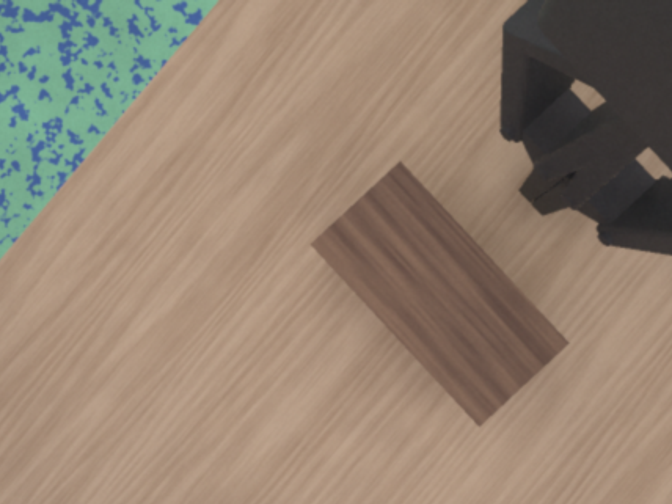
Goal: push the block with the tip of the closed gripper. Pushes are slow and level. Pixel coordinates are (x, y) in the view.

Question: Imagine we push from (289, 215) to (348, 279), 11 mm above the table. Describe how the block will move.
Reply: It slides, and turns counterclockwise by about 10° (seen from above).
